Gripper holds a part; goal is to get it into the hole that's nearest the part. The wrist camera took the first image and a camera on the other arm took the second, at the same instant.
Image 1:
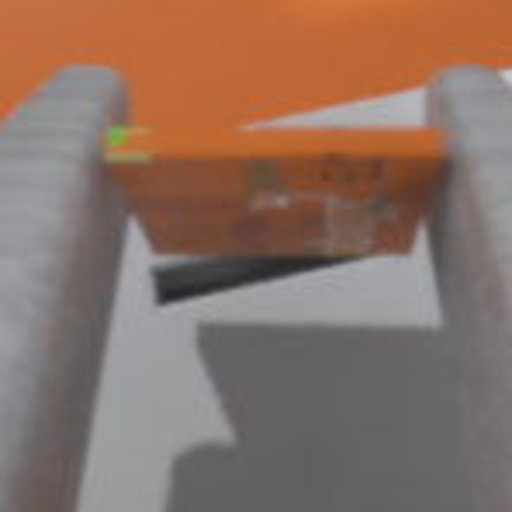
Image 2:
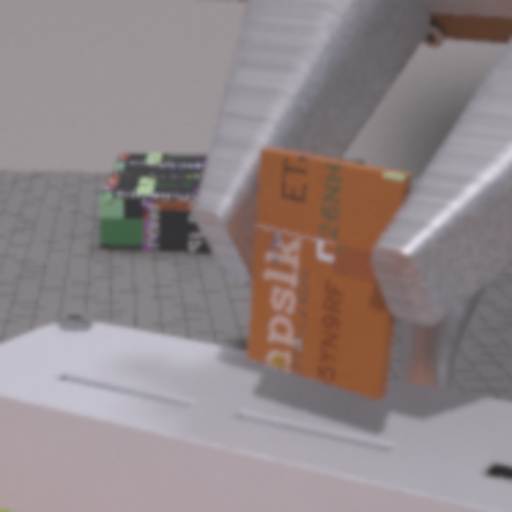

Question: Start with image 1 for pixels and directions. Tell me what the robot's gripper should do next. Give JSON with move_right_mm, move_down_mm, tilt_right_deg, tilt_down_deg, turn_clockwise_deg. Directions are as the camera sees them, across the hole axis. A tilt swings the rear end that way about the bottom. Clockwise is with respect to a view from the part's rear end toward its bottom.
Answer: {"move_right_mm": -0.3, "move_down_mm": 0.0, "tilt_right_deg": 2, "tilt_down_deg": 2, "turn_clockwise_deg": -12}
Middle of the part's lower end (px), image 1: [282, 244]
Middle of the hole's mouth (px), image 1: [278, 260]
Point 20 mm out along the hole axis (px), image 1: [279, 218]
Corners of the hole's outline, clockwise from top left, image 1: [152, 271], [395, 215], [404, 249], [157, 306]
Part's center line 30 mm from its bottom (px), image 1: [273, 150]
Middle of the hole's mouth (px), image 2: [311, 430]
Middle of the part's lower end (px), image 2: [314, 377]
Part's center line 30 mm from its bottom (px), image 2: [332, 175]
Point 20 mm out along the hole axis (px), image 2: [322, 302]
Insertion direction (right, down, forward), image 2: [-0.02, 0.90, 0.44]
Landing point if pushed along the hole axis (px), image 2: [309, 429]
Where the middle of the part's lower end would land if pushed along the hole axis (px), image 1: [282, 260]
